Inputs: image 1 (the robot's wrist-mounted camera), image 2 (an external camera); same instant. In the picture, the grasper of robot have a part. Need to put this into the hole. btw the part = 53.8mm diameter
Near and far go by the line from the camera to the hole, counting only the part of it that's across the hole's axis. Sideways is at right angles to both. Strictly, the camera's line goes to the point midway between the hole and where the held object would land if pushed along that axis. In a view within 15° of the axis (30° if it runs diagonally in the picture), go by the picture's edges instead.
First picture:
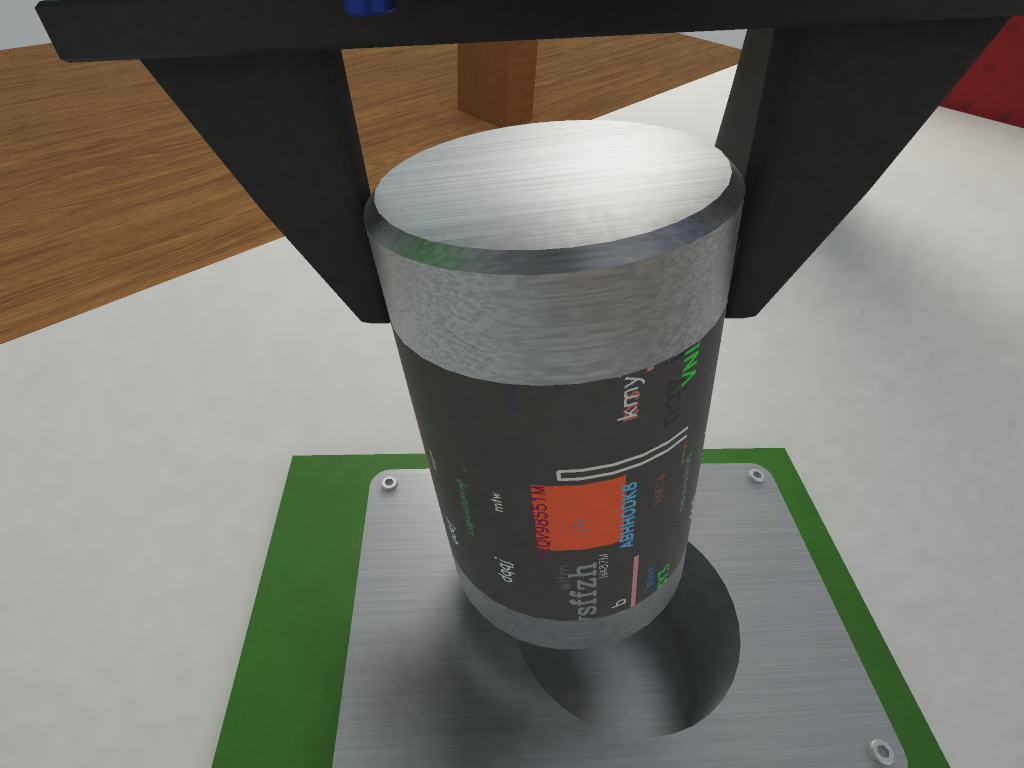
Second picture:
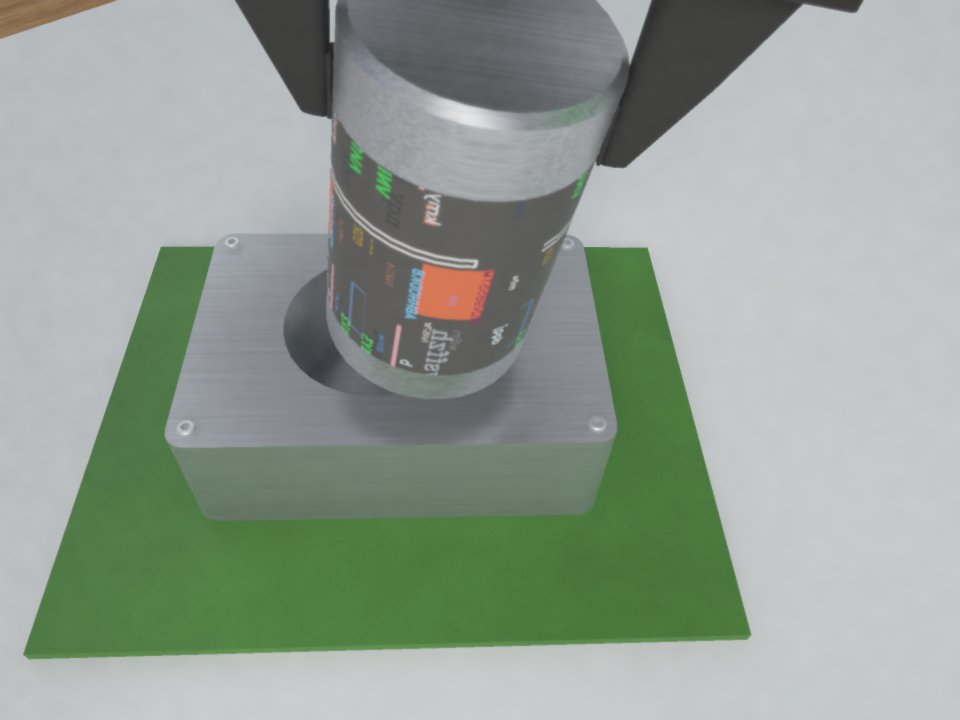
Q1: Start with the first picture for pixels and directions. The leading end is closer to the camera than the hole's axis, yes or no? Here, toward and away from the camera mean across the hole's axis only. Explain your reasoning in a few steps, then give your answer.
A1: The first picture: leading end at [567, 542], hole at [624, 608]
The second picture: leading end at [426, 318], hole at [379, 320]
Let g be the gap along the axis, d the offset away from the first picture's camera, and s the offset to the right in the first picture
s ≈ -17.5 mm
In the first picture it looks 7.2 mm out along the axis: 0.47 g + 0.88 d + 0.11 s = 7.2
In the second picture it looks -0.5 mm out along the axis: 0.68 g - 0.62 d + 0.39 s = -0.5
Solving: g = 12.6 mm, d = 3.6 mm
Answer: no
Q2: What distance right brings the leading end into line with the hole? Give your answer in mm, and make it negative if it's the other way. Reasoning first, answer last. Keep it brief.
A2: Leading end at [567, 542], hole at [624, 608]
Gap along the axis ≈ 12.7 mm
Pushed straight in, it lands at [561, 569]
Its miss has a component of 72.3 px left
Scale that way ≈ 4.14 px/mm
Offset = 72.3 / 4.14 = 17.5 mm
Answer: 17.5
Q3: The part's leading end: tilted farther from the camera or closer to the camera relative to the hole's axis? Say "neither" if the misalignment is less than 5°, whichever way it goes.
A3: neither
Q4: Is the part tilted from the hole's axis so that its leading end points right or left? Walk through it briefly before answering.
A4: Leading end at [567, 542]
50 mm back along its center line: [558, 380]
If it were straight, that would be at [601, 396]
The difference has a component of 46.5 px left
At about 5.48 px/mm, that's 46.5 / 5.48 = 8.5 mm
Its tail end leans asin(8.5 / 50) = 10° that way, so its leading end points right
Answer: right
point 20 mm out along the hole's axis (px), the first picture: [641, 567]
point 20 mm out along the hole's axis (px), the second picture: [374, 271]
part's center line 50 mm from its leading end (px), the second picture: [454, 182]
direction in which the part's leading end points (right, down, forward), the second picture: [-0.18, 0.55, 0.81]
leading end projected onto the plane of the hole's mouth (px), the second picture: [427, 348]
